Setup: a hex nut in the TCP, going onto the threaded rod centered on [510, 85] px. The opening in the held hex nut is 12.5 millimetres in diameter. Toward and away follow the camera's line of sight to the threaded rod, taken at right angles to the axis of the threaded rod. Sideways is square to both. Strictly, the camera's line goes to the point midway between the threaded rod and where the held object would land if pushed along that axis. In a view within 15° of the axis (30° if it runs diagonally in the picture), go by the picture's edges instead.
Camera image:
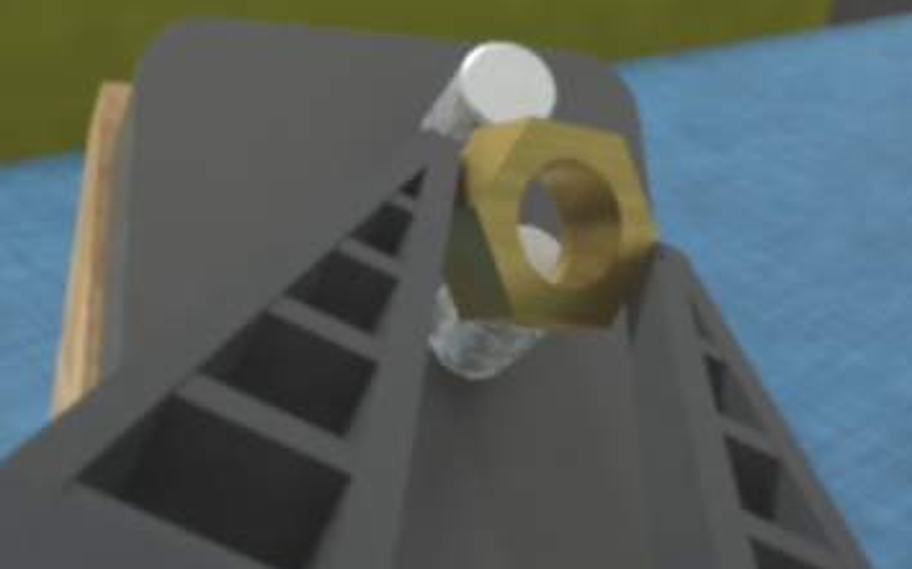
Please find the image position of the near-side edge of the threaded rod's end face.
[482, 118]
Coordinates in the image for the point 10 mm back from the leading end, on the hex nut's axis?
[569, 222]
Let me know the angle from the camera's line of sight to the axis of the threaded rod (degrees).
34
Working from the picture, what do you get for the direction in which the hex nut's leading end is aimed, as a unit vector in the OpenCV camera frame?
[-0.60, 0.21, 0.77]
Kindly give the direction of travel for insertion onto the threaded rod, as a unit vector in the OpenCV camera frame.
[-0.38, 0.51, 0.77]
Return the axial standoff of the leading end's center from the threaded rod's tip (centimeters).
0.86
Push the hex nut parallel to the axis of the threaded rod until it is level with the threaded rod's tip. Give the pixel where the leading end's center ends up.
[485, 259]
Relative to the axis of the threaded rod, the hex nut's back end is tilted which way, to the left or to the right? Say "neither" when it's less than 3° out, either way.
right
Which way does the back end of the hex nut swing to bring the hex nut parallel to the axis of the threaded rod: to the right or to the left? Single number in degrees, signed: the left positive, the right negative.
+21
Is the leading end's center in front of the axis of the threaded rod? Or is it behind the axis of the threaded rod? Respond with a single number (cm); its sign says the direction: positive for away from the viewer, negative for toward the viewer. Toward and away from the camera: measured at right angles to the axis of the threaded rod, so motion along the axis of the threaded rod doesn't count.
-1.92
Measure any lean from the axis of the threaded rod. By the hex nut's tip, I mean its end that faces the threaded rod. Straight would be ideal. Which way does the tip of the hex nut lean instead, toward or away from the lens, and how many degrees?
Away from the lens, 4°
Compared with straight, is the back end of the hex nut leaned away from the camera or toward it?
Toward the camera
